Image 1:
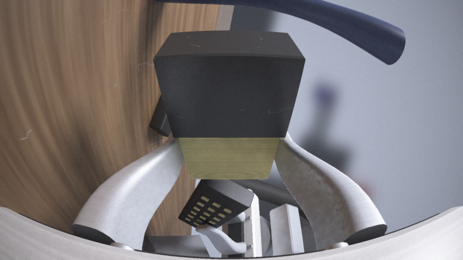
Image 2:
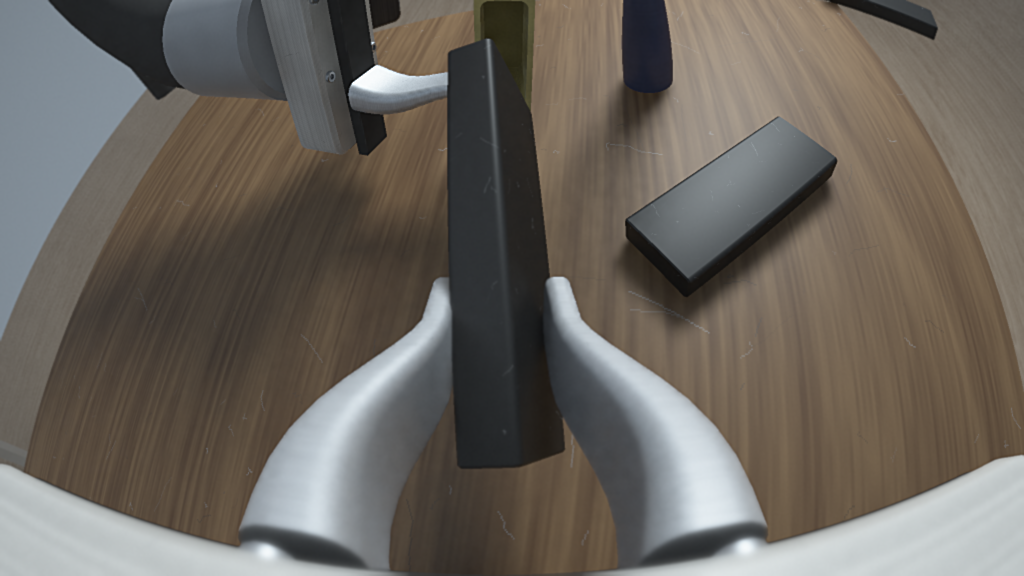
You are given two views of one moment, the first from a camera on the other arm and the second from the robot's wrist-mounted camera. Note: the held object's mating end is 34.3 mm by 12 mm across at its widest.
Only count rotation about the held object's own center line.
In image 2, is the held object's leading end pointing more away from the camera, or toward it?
Away
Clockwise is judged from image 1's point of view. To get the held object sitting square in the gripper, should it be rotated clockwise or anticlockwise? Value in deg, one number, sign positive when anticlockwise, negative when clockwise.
+20.3
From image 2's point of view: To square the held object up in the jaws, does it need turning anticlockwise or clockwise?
Clockwise
